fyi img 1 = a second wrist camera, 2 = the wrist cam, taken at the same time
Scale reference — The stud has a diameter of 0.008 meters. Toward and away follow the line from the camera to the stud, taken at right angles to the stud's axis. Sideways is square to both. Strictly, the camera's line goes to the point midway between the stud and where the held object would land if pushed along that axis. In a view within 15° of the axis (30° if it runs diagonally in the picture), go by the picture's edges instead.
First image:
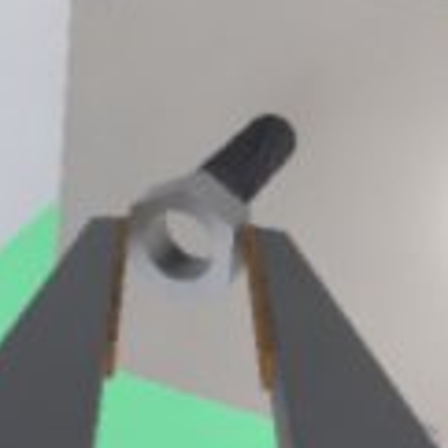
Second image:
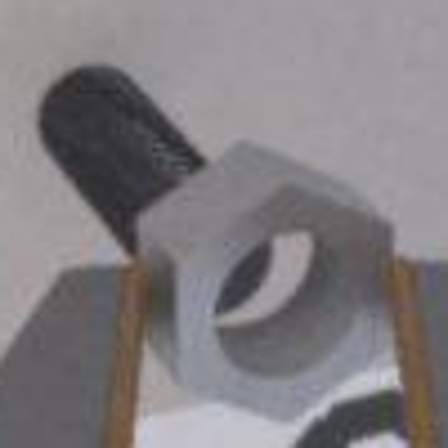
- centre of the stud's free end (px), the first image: x=213, y=195
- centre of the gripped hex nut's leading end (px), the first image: x=199, y=225
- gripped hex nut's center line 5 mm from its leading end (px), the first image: x=184, y=240
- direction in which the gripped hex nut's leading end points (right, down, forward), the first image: [0.38, -0.24, 0.89]
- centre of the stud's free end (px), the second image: x=215, y=262
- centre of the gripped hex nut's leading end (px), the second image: x=242, y=255
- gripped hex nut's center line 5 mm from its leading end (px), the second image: x=275, y=292
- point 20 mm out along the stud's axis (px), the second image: x=354, y=422
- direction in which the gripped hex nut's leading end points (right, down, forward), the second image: [-0.36, -0.29, 0.89]
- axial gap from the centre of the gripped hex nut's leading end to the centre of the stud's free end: 0.42 cm
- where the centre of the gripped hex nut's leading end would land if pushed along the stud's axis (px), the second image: x=216, y=226
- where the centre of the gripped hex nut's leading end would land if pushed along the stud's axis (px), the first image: x=211, y=212
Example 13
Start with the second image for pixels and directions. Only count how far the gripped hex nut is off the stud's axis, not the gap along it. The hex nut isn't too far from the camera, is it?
No, it isn't.
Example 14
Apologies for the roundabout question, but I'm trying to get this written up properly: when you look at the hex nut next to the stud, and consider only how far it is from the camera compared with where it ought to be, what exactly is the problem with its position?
It's too close to the camera
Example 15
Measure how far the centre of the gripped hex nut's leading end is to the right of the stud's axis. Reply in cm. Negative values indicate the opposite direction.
0.14
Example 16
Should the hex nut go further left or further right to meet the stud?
left
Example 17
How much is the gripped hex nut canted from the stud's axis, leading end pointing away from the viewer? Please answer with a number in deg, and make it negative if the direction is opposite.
0
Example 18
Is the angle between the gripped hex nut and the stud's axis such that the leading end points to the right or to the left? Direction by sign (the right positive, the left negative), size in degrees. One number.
0
